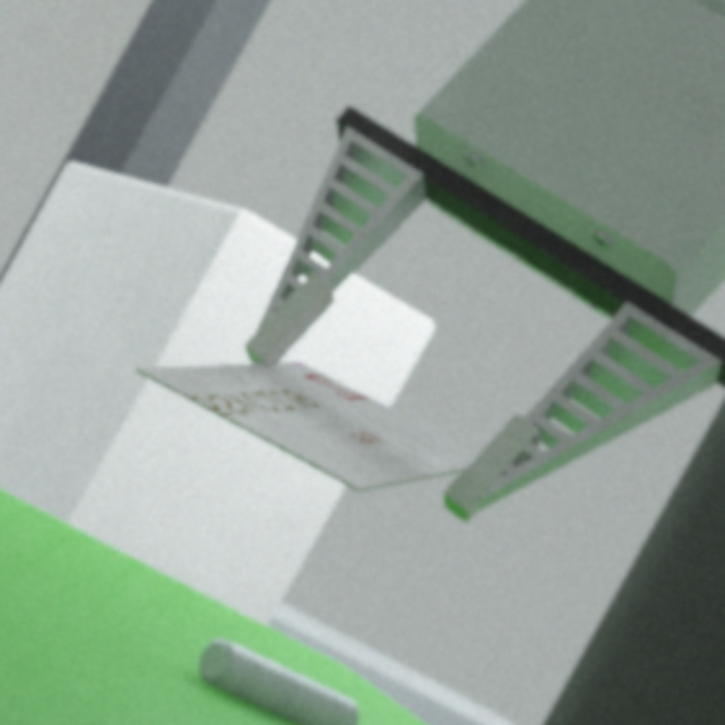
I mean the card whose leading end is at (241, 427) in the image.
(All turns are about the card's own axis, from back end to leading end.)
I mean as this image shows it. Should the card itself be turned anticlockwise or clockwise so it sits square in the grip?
Clockwise

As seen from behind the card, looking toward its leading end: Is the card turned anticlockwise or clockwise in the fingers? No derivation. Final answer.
Clockwise
